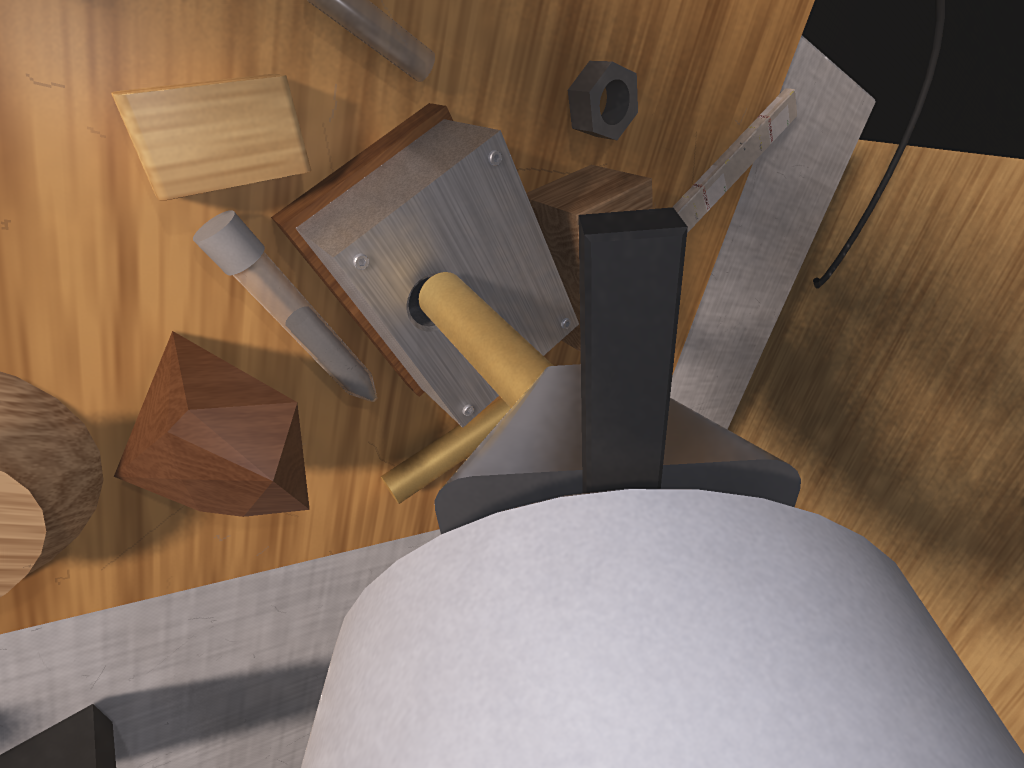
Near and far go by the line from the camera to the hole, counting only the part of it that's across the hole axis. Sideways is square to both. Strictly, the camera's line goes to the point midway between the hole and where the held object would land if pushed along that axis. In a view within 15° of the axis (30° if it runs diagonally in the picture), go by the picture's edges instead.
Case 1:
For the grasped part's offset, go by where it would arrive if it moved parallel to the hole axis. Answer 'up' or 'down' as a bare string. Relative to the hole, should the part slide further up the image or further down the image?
down
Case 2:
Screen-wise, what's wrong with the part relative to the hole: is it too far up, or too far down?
It's too far up on the screen.
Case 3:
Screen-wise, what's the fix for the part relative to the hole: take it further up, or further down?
Take it further down on the screen.
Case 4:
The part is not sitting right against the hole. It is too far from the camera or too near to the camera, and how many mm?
Too near to the camera, by 1.8 mm.
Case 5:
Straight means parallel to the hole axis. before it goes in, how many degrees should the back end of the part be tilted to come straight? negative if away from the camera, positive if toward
+4°
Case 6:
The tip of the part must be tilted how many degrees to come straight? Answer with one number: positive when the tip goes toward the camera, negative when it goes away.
-4°
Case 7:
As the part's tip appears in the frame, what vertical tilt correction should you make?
Tip tilted down
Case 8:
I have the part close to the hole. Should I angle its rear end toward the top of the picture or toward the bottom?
Top
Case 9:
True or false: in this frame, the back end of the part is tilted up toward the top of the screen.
False
